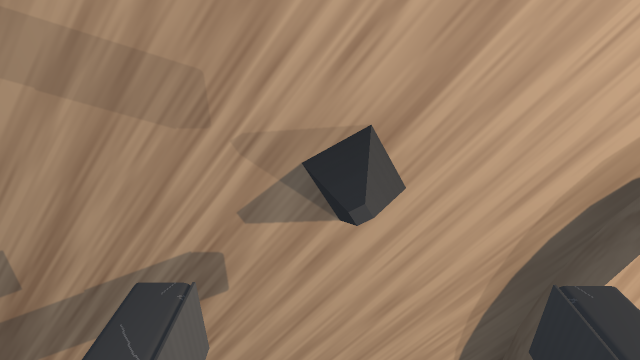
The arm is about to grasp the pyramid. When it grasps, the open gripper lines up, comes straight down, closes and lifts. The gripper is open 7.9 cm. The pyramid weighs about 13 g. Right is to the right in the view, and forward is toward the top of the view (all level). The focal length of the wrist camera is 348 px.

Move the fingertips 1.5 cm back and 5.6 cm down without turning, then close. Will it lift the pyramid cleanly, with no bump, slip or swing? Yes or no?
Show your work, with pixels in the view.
Open fingertips: (253, 233) and (452, 234)
Their height above the table: 1.8 cm
Way in: clear.
The fingers overlap it by 1.0 cm from their tips.
They meet a corner or a slope.
That's too steep for friction to hold.
Answer: No

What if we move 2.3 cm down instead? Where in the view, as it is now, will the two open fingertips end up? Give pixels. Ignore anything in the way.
(227, 255) and (497, 257)

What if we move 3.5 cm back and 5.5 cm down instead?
(257, 275) and (444, 276)

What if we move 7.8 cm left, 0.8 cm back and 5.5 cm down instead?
(54, 216) and (254, 217)

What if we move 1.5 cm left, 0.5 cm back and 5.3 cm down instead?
(209, 216) and (418, 217)
